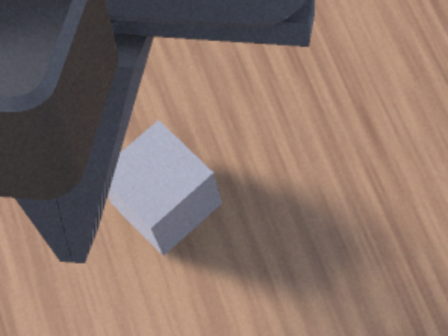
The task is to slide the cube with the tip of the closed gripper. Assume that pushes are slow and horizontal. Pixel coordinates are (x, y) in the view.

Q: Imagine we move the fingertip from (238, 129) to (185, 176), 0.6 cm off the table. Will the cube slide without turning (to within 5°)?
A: Yes.
